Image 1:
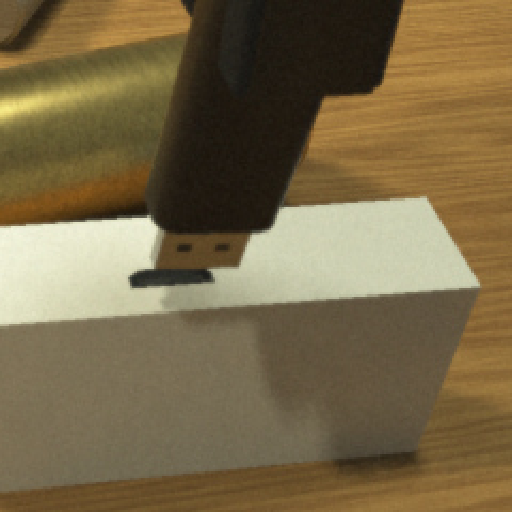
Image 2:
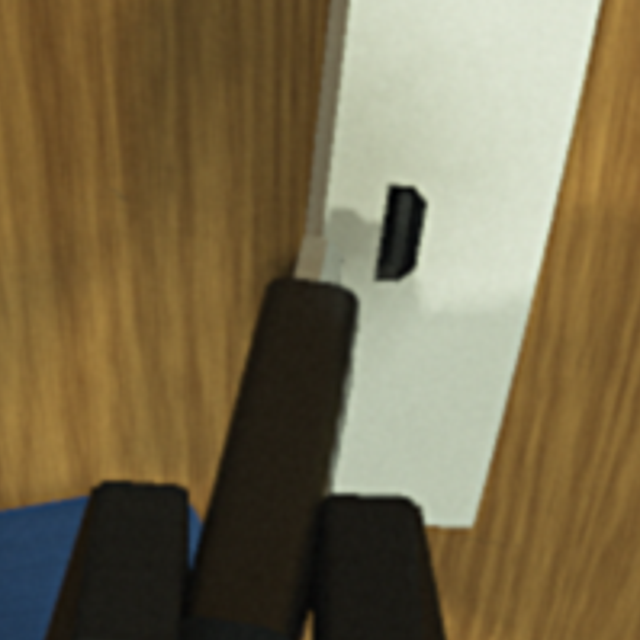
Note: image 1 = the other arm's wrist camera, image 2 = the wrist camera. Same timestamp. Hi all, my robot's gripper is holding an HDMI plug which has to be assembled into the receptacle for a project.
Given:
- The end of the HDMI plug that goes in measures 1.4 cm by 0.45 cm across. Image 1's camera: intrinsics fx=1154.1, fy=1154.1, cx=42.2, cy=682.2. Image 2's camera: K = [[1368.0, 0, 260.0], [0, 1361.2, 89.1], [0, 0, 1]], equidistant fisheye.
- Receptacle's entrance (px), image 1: (170, 276)
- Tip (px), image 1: (192, 259)
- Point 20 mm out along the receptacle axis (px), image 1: (186, 163)
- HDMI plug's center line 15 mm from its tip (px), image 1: (219, 177)
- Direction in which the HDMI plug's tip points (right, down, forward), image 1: [-0.15, 0.47, 0.87]
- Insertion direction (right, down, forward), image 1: [-0.03, 0.58, 0.81]
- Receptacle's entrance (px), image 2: (401, 235)
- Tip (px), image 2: (321, 282)
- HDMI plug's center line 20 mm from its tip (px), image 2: (291, 417)
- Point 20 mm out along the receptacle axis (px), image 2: (409, 349)
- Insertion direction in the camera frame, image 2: [0.04, -0.52, 0.85]
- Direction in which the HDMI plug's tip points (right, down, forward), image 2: [0.18, -0.59, 0.79]
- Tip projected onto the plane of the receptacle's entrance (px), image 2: (321, 230)
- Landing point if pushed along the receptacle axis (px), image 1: (184, 311)

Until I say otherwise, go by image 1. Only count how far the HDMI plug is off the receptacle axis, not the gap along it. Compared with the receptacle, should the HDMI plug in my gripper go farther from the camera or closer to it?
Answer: It should go farther from the camera.

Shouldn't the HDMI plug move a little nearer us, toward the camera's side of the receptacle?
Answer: No

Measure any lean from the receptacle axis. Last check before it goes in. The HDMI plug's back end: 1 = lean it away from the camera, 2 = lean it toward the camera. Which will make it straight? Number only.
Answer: 1

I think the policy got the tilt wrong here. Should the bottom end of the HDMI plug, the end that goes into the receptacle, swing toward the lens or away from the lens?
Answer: toward

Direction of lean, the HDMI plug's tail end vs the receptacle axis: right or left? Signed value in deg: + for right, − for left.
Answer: 8

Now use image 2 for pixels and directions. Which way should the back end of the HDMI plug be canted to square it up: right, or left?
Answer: It should be canted right.

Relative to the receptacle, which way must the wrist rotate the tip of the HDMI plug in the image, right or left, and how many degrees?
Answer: Left, 8 degrees
